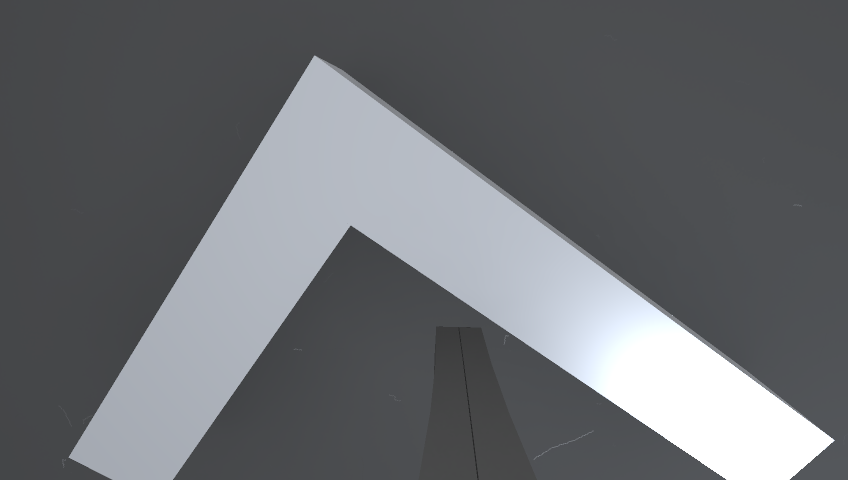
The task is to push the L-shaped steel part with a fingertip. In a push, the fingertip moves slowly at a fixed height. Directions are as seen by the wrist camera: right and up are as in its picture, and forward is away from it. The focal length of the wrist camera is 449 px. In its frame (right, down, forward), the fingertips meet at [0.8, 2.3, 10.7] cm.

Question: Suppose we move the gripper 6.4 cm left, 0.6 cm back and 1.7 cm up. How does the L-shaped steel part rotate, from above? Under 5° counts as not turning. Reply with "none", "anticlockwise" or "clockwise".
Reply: none

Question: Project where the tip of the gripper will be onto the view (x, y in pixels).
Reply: [175, 266]

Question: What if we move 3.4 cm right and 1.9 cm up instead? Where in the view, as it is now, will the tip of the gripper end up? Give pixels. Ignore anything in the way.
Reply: [600, 259]

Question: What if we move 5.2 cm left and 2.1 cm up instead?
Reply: [238, 251]

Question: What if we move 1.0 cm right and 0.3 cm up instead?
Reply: [496, 323]
